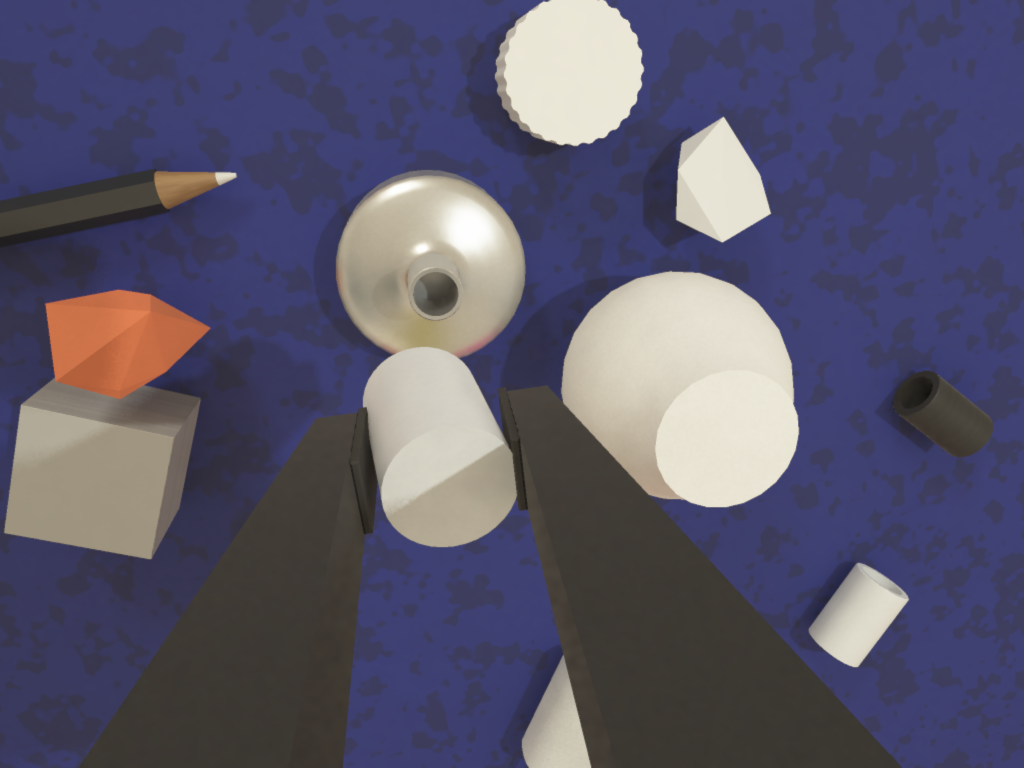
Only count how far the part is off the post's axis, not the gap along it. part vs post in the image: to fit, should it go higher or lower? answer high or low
high

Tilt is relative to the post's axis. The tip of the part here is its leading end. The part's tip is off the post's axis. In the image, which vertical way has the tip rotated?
Up

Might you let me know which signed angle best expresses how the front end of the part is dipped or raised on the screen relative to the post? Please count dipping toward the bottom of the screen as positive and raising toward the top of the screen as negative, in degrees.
-5°

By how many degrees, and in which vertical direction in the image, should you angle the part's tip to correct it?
5° down

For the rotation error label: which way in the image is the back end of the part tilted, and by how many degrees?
Right, 7°

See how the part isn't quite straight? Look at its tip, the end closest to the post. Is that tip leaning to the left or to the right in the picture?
Left

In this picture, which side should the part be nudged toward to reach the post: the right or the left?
It should be nudged toward the right.
